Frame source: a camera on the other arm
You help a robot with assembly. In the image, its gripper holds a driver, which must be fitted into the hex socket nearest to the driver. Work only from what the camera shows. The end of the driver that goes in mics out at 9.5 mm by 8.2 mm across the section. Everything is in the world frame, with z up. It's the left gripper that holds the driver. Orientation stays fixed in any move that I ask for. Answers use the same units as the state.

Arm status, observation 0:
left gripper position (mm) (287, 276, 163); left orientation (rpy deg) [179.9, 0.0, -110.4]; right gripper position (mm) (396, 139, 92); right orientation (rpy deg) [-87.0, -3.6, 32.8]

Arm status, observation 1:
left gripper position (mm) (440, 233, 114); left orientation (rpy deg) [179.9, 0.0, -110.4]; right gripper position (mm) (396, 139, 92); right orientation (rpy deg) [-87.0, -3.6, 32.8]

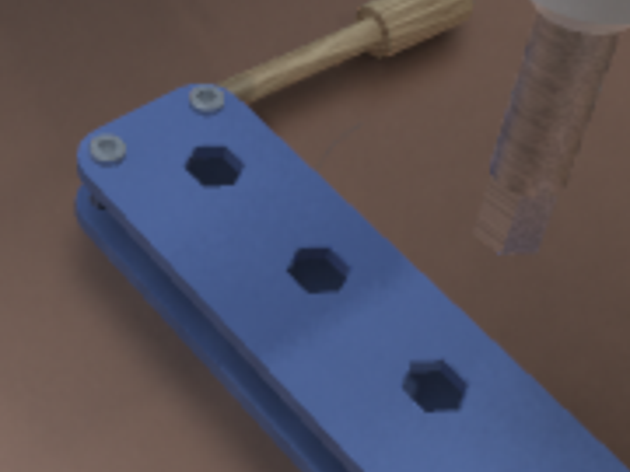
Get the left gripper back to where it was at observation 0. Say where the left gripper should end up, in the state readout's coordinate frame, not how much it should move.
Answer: (287, 276, 163)
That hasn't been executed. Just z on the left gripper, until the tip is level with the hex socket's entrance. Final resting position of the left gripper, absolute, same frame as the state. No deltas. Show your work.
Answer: Now at (440, 233, 114)
Move by (0, 0, -34)
x: 440 + 0 = 440
y: 233 + 0 = 233
z: 114 - 34 = 80
Answer: (440, 233, 80)
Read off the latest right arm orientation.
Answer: [-87.0, -3.6, 32.8]
